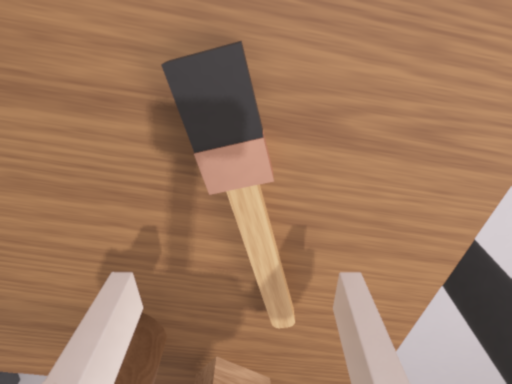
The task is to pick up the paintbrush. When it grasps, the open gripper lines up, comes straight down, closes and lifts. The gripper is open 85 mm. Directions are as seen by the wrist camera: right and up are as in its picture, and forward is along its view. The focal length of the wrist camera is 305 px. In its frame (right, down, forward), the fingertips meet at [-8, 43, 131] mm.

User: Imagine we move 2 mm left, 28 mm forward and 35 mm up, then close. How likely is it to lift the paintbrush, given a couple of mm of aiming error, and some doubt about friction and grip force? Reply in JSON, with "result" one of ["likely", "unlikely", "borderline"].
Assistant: {"result": "unlikely"}

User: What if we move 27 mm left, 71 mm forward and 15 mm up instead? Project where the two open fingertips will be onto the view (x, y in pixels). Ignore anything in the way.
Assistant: [138, 233] and [266, 233]

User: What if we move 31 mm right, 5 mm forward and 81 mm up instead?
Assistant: [212, 106] and [402, 105]

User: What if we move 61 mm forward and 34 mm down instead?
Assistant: [175, 314] and [310, 314]

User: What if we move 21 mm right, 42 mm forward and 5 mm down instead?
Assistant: [202, 276] and [352, 276]

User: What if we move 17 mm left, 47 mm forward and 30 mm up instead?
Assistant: [140, 213] and [285, 213]

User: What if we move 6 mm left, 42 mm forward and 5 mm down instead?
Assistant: [156, 275] and [305, 276]
